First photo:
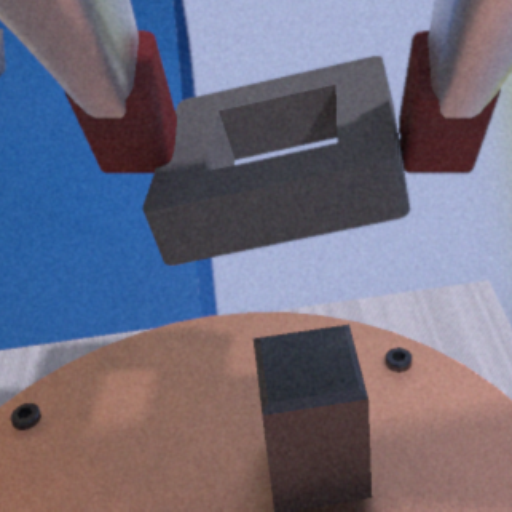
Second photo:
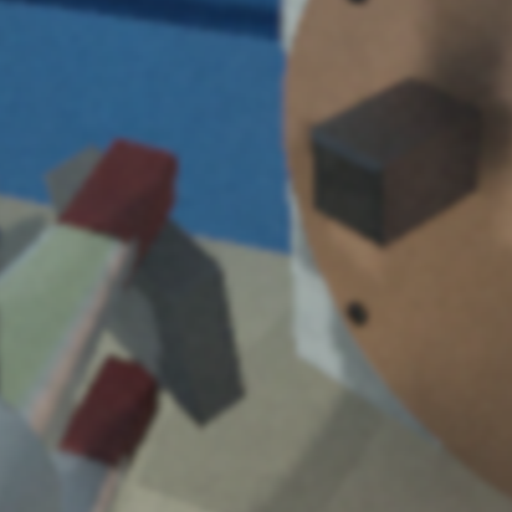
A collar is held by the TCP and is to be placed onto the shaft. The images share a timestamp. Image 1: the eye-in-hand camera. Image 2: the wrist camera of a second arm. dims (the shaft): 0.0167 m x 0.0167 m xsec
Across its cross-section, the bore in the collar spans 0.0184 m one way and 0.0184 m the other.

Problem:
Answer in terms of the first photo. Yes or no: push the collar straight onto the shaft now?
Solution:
No. Swing the collar's back end 11 degrees to the right and 5 degrees toward the viewer, pivoting on its leading end. Roll it 8 degrees anticlockwise, as seen from its back end. Shift the collar 3.6 mm toward the viewer. Then slide it straight on.
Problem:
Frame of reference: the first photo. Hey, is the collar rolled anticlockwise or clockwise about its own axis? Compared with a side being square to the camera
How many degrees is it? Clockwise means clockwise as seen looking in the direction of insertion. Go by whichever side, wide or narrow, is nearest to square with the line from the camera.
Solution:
11 degrees clockwise
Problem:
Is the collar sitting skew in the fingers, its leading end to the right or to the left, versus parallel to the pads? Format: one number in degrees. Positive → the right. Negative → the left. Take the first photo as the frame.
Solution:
14
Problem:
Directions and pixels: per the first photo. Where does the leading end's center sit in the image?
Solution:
(289,178)
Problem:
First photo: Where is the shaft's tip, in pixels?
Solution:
(307,362)
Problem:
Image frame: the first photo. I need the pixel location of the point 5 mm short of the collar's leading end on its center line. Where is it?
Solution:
(280,148)
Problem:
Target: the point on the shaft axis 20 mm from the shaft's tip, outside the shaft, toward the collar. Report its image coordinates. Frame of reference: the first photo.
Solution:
(299,266)
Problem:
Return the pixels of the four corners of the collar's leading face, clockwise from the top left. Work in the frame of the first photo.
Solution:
(195,147), (393,103), (412,217), (162,269)
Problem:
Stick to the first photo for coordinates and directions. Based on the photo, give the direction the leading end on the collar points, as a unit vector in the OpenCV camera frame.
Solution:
[0.25, 0.87, 0.44]
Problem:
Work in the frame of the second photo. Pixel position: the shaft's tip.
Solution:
(341,191)
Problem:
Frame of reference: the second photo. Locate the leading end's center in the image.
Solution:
(169,272)
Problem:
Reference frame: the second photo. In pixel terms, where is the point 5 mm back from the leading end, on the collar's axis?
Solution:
(143,290)
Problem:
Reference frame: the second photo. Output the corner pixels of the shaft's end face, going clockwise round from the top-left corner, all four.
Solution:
(310,138), (373,171), (373,244), (312,209)
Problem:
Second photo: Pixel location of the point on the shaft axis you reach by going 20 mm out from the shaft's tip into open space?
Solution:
(251,243)
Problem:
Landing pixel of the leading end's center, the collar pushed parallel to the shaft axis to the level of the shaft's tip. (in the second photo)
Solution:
(326,183)
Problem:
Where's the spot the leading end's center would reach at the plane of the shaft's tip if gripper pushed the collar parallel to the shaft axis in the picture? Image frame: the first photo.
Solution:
(303,346)
